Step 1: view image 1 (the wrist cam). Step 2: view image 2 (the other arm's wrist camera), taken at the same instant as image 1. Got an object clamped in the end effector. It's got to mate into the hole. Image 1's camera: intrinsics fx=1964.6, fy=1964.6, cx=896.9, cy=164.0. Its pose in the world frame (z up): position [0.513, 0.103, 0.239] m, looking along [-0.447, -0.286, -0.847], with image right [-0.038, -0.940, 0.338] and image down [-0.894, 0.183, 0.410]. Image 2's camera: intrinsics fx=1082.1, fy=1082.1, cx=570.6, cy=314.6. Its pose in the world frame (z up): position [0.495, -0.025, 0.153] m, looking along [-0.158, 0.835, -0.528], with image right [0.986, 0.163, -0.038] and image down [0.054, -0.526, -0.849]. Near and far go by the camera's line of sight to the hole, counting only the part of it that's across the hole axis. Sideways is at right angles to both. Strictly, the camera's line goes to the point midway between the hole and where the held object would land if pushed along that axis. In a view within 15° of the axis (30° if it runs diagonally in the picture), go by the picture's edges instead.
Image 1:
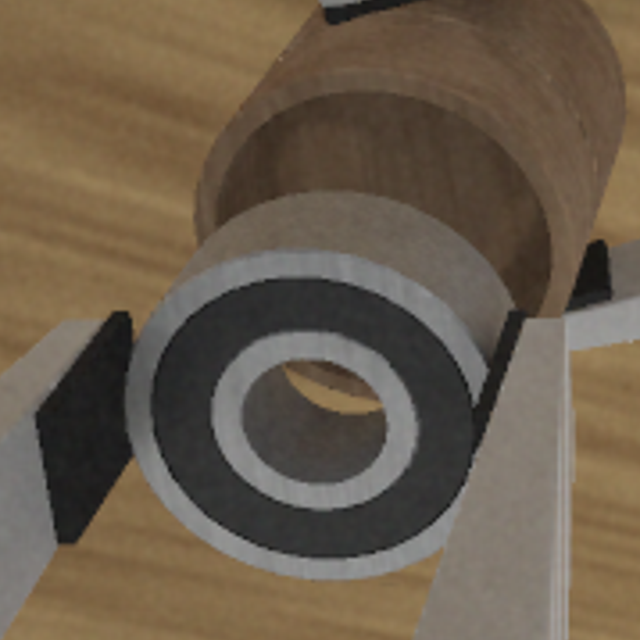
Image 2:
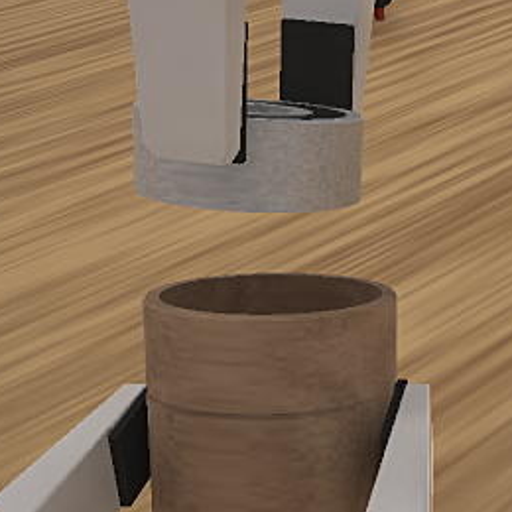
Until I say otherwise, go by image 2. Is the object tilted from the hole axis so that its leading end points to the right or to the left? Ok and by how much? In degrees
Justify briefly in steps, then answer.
Leading end at (250,192)
10 mm back along its center line: (251,119)
If it were straight, that would be at (248,119)
The difference has a component of 2.9 px to the right
At about 7.62 px/mm, that's 2.9 / 7.62 = 0.4 mm
Its tail end leans asin(0.4 / 10) = 2° that way, so its leading end points to the left
Answer: 2 degrees left
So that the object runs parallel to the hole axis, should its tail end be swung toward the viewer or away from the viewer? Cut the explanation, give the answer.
away
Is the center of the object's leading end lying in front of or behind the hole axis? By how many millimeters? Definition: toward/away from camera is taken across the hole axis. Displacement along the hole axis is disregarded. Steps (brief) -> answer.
Image 2: leading end at (250,192), hole at (273,292)
Image 1: leading end at (348,354), hole at (384,244)
Let g be the gap along the axis, d the offset away from image 2's camera, and s the offset to the right in image 2
s ≈ -2.7 mm
In image 2 it looks 14.0 mm out along the axis: 0.98 g + 0.18 d = 14.0
In image 1 it looks 9.6 mm out along the axis: 0.53 g + 0.72 d - 0.46 s = 9.6
Solving: g = 14.1 mm, d = 1.3 mm
Answer: 1.3 mm behind
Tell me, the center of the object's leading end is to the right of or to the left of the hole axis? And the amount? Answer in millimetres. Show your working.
Leading end at (250,192), hole at (273,292)
Gap along the axis ≈ 14.0 mm
Pushed straight in, it lands at (253,291)
Its miss has a component of 20.0 px to the left
Scale that way ≈ 7.35 px/mm
Offset = 20.0 / 7.35 = 2.7 mm
Answer: 2.7 mm left
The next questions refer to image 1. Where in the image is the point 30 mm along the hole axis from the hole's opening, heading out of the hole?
(286,429)
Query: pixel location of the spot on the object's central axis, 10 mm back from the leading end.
(319,412)
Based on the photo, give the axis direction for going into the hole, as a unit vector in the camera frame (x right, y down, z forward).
[0.01, -0.44, 0.90]
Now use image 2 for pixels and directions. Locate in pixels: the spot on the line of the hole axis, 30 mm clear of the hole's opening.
(268,75)
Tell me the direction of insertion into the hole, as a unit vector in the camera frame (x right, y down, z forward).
[-0.03, 0.98, 0.20]
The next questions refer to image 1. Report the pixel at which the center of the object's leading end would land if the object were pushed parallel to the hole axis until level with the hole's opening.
(389,273)
